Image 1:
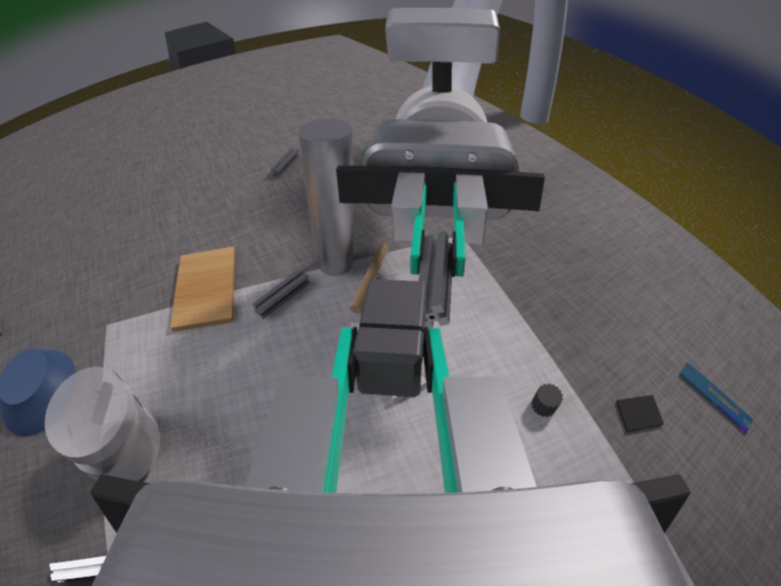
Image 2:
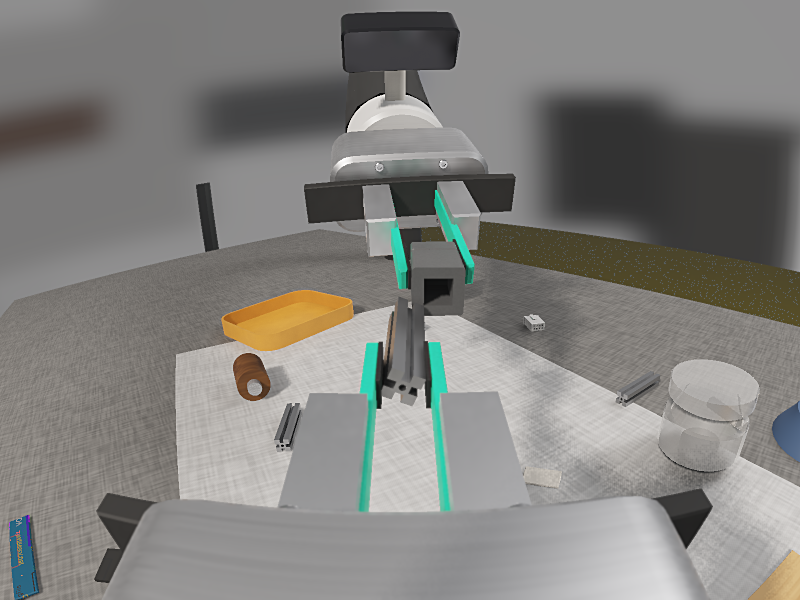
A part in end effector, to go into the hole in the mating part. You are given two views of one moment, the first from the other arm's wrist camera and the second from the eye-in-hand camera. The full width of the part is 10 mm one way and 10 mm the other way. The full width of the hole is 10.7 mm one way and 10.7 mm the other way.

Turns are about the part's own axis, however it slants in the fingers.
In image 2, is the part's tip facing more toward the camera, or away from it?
Away

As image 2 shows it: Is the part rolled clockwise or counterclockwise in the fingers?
Clockwise

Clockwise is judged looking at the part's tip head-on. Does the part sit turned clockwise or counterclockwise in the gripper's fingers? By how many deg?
Counterclockwise, 22.0°
